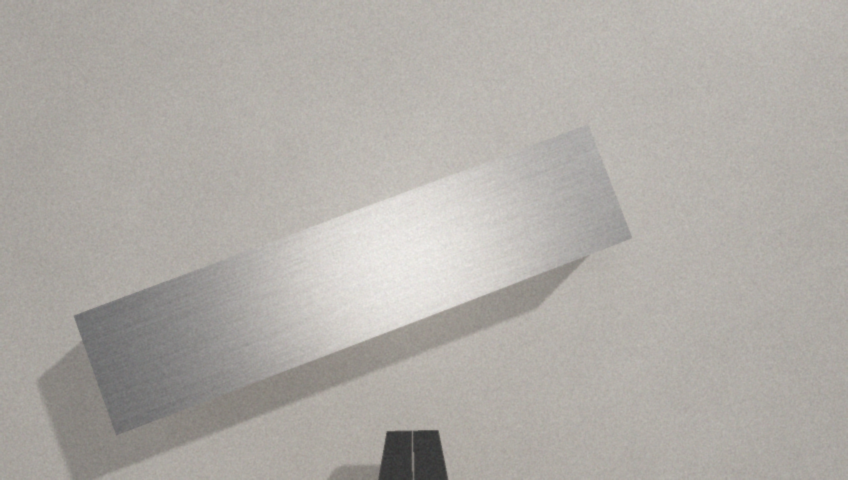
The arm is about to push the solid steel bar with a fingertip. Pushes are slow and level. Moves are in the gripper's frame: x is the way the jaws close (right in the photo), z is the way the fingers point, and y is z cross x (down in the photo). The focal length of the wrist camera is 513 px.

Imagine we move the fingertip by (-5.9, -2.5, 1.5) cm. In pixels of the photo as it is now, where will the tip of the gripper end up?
(197, 334)

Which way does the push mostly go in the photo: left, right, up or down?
left

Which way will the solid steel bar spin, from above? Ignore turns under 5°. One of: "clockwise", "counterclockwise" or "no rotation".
clockwise

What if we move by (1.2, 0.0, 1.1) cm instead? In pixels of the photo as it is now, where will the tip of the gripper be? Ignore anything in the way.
(454, 406)

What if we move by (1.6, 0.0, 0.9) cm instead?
(466, 412)
